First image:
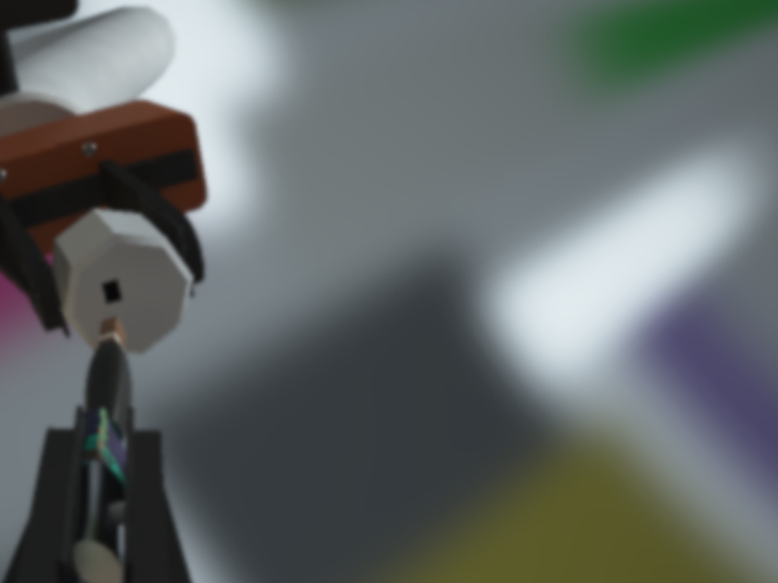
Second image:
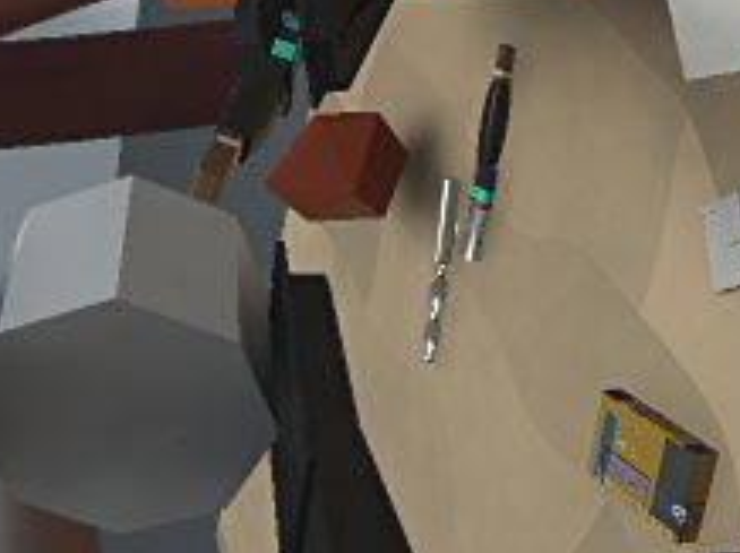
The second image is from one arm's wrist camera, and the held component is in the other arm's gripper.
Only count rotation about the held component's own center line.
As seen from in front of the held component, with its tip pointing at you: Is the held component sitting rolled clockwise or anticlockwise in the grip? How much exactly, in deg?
clockwise, 23.5°
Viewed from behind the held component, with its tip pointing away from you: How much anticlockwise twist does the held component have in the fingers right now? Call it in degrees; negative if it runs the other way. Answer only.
23.5
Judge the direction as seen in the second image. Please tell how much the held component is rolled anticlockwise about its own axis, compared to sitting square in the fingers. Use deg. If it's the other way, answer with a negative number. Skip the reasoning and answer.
-23.5
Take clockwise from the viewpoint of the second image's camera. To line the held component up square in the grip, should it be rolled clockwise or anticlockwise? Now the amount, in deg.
anticlockwise, 23.5°
